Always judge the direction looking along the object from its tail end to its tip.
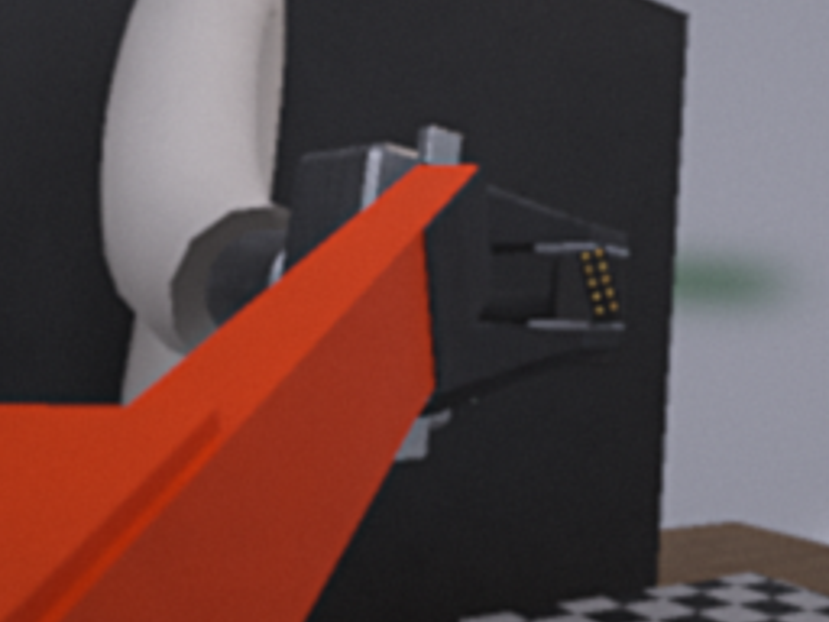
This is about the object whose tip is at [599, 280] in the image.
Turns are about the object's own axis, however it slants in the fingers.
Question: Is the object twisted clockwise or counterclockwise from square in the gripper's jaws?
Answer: clockwise
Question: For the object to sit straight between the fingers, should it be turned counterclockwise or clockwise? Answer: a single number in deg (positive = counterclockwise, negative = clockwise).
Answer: 19.4
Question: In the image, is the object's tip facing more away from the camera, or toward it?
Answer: toward
